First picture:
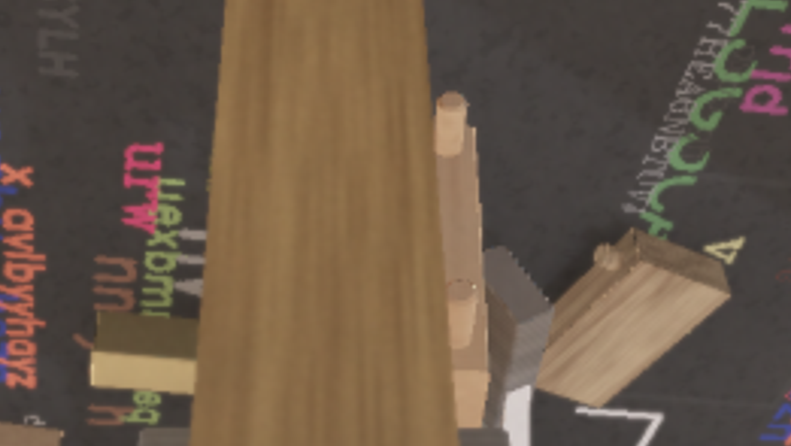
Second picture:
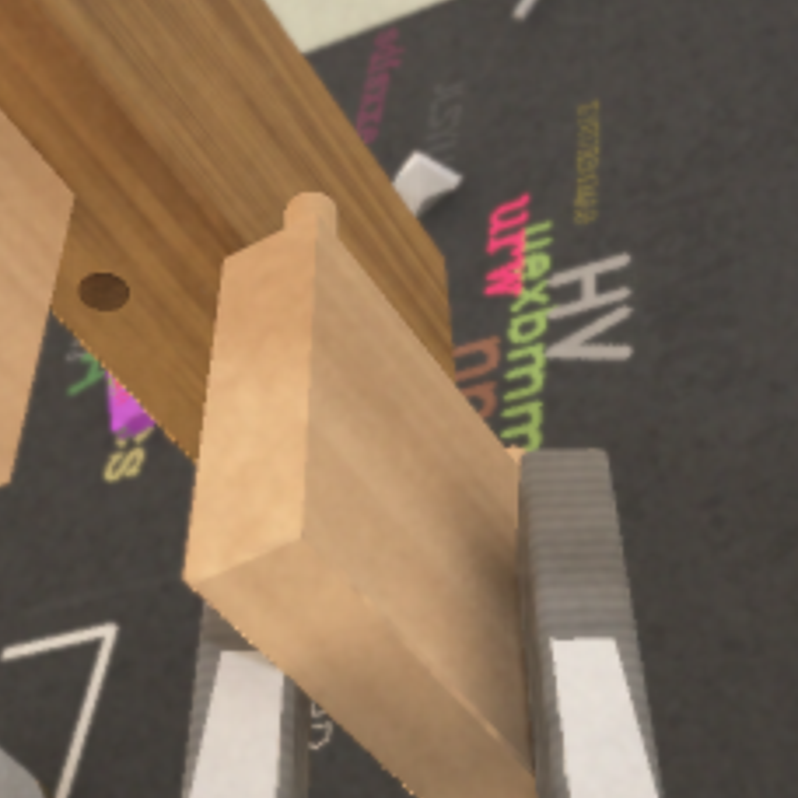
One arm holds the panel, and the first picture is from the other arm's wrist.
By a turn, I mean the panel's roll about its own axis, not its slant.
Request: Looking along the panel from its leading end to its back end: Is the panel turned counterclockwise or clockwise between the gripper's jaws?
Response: Clockwise
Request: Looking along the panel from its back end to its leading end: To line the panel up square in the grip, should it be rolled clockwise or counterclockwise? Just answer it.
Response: Clockwise
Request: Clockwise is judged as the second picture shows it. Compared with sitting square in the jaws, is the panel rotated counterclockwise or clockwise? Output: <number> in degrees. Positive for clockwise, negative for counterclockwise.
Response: -30
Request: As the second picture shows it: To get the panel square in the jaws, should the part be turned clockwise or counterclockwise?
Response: Clockwise
